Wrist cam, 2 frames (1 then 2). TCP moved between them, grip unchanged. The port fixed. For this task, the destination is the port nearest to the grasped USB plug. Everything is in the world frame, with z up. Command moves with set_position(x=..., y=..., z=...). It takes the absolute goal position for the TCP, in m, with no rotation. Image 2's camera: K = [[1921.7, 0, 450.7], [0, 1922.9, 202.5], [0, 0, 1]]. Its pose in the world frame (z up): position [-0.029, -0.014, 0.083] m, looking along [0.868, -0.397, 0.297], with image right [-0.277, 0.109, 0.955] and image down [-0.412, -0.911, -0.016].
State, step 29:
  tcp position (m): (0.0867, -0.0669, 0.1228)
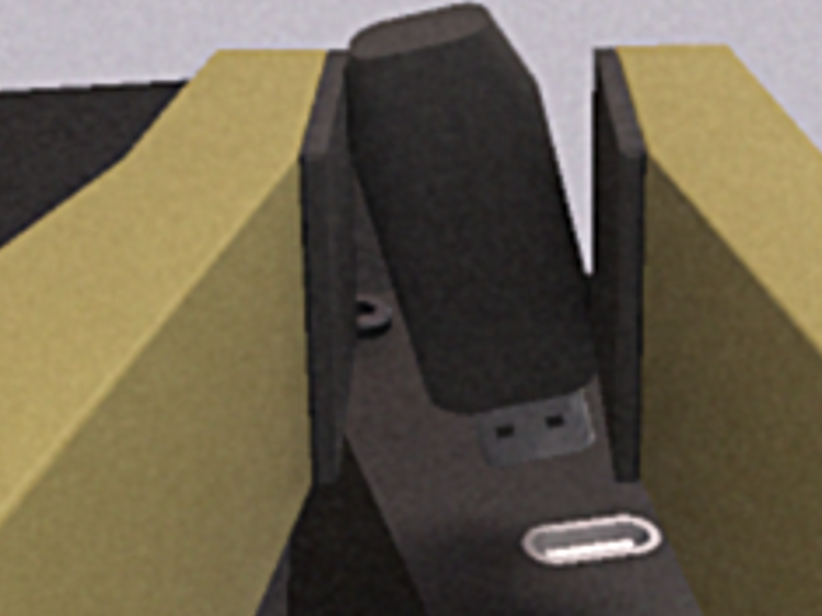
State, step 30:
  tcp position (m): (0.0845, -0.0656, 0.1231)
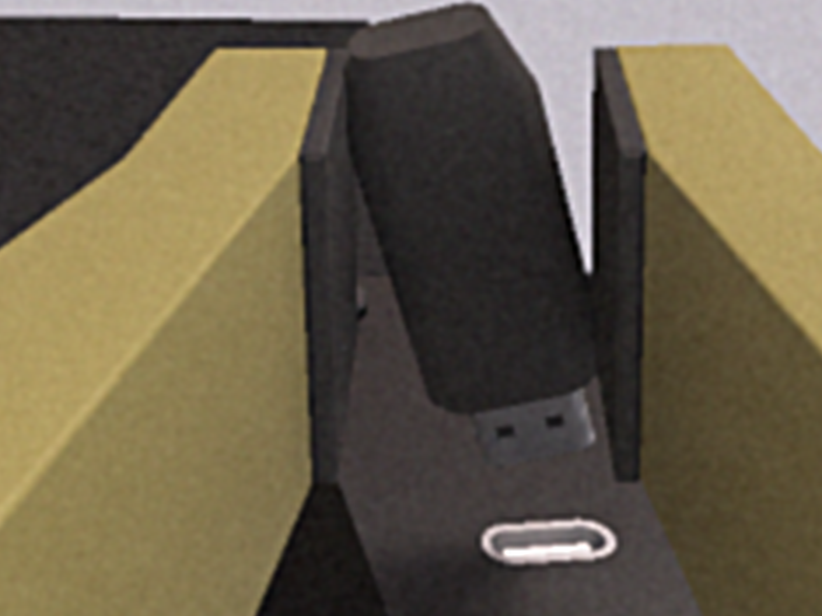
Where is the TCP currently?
(0.0845, -0.0656, 0.1231)

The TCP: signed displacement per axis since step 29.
(-0.0022, 0.0013, 0.0003)
